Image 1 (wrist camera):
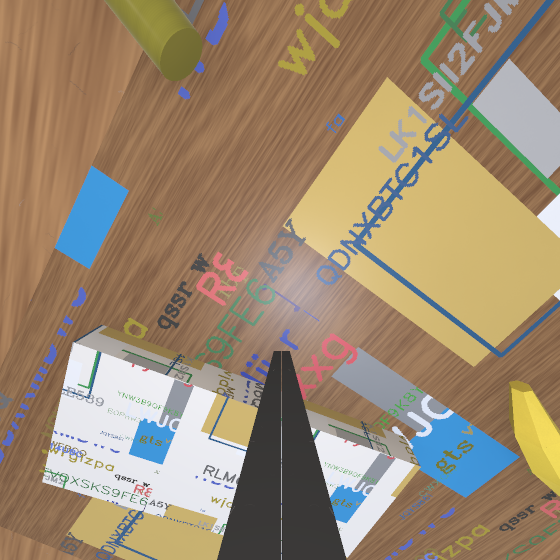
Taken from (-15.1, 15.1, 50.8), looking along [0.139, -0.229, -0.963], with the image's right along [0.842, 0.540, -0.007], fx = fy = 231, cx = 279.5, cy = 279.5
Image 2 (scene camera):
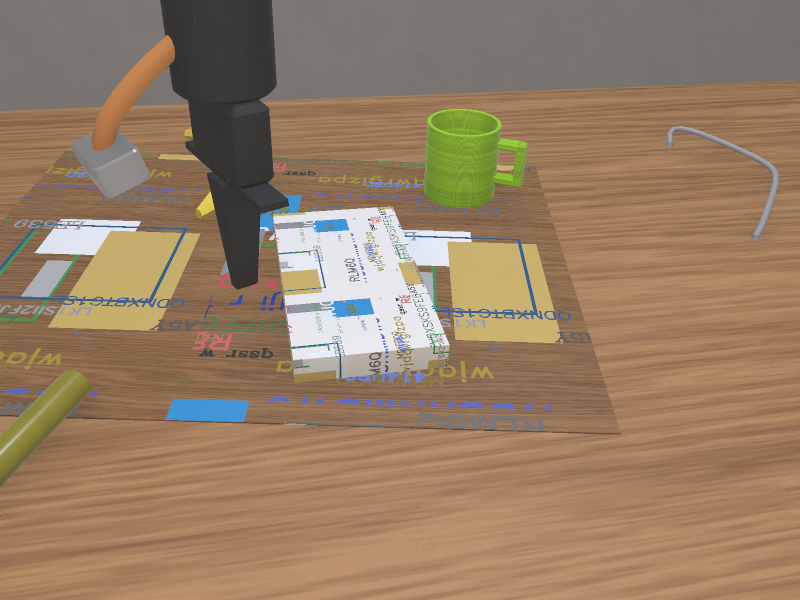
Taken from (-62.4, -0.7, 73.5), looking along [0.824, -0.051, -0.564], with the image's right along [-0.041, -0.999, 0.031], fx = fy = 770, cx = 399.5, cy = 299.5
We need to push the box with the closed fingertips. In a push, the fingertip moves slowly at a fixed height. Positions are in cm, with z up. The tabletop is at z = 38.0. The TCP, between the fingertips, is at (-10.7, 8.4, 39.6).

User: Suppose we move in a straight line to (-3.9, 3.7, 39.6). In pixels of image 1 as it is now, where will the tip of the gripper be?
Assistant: (331, 466)

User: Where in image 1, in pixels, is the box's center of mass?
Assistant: (231, 458)

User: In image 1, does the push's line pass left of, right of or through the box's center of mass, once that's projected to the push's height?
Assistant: Right of it

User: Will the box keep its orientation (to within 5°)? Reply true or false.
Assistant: false

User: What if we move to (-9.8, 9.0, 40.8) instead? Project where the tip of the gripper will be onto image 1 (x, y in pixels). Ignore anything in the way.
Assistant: (303, 379)

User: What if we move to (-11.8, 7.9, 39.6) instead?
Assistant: (260, 361)

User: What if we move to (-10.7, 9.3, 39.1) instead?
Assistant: (290, 348)

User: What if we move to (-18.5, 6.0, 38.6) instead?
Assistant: (145, 321)
